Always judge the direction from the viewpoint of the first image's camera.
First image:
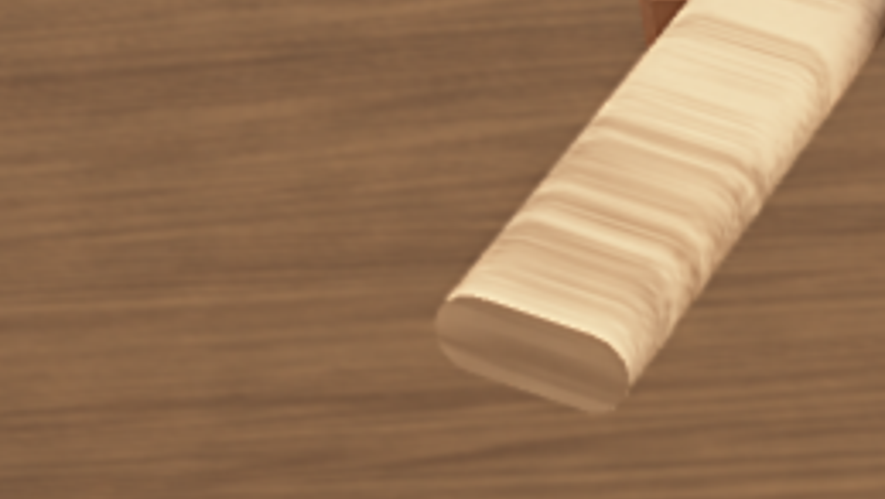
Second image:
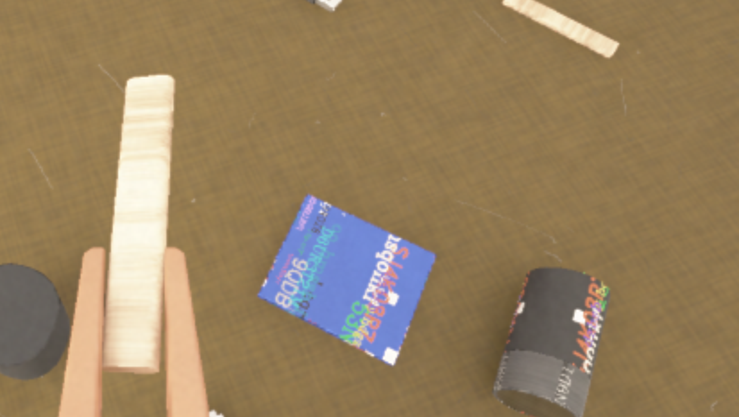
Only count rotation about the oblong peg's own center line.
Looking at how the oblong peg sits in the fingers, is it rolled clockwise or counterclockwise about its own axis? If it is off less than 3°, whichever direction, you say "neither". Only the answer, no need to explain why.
Clockwise
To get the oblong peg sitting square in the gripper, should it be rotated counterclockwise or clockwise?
Counterclockwise
